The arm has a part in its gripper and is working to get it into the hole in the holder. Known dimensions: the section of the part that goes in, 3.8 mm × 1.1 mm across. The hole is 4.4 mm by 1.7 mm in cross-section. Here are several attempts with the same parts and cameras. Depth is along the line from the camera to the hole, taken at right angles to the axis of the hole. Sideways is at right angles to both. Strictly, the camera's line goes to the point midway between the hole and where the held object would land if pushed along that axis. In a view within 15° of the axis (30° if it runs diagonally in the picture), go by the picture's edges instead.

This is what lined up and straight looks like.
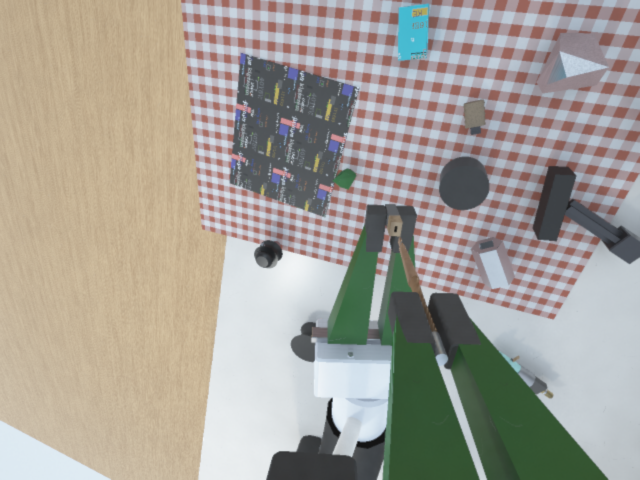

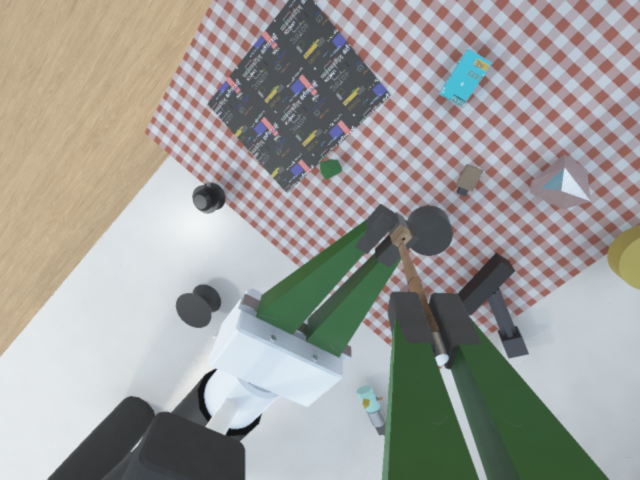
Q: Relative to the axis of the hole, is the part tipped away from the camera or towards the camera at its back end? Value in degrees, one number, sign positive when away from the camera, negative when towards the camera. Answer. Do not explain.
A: 0.0
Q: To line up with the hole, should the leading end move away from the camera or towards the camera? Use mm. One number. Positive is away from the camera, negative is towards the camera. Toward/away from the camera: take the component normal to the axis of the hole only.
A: 2
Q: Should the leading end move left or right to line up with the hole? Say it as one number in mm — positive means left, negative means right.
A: -1
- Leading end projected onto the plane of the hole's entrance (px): (398, 238)

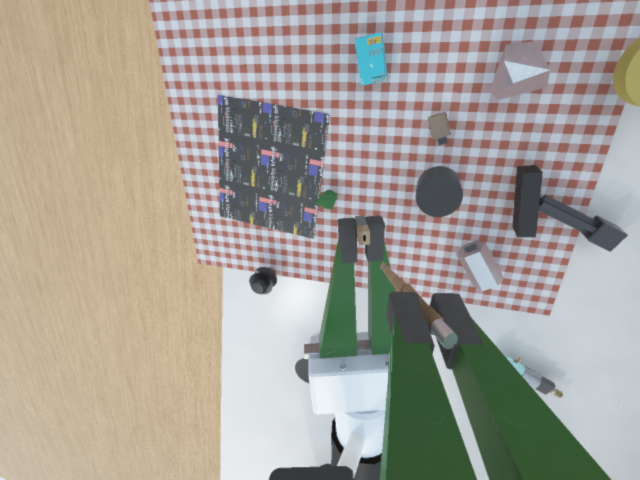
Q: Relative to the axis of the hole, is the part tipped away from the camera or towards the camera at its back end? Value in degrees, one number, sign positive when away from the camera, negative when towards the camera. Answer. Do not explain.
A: -9.5
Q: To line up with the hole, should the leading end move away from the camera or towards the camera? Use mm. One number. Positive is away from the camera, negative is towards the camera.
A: -8
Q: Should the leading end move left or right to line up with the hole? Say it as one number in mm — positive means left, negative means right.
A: 5
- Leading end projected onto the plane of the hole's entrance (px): (375, 246)
